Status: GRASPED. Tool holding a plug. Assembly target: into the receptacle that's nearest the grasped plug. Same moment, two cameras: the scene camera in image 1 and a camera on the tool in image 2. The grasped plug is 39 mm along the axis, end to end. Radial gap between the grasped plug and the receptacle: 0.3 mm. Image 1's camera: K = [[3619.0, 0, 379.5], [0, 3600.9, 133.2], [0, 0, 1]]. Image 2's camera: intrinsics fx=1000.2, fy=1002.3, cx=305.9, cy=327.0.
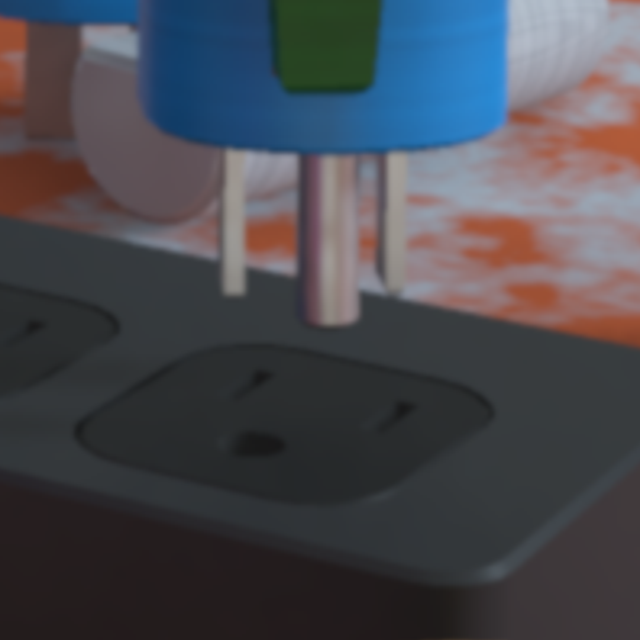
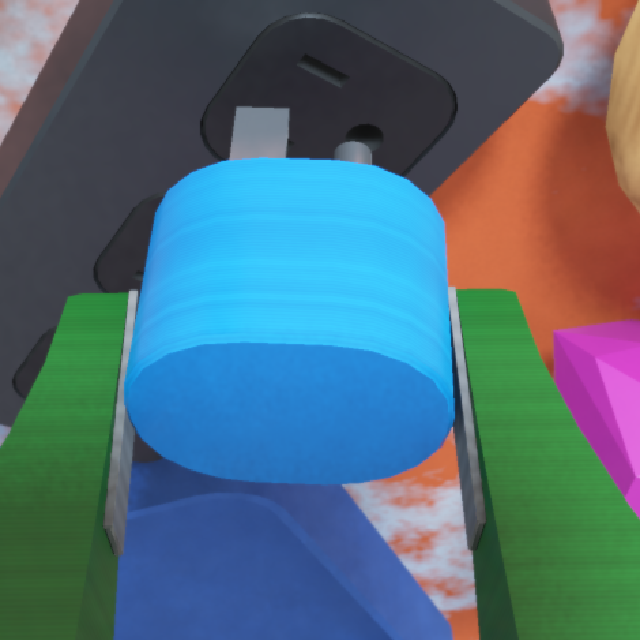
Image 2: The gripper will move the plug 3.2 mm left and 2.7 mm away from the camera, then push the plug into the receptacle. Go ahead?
No. That move goes the wrong way. Tilt the plug's back end 5 degrees right, pivoting on its leading end. Turn it 33 degrees clockwise, as seen from its back end. Move the plug 3.2 mm right and 2.7 mm away from the camera. Then slide it straight in.
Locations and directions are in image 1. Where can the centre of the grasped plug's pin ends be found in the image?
[317, 303]
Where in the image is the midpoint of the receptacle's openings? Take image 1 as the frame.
[287, 420]
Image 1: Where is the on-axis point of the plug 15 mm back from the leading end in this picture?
[319, 116]
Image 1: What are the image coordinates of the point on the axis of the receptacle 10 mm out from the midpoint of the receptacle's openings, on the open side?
[292, 299]
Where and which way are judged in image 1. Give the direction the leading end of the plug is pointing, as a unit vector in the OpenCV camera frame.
[-0.01, 0.98, 0.21]
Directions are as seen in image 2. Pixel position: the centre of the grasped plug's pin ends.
[305, 151]
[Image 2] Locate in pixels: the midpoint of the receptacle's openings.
[328, 121]
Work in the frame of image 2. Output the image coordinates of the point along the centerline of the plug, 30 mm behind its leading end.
[293, 345]
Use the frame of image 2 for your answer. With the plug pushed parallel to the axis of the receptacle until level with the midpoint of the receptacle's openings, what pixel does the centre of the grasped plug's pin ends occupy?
[302, 107]
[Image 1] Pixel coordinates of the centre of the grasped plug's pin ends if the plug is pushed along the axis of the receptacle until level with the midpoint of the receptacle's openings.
[313, 404]
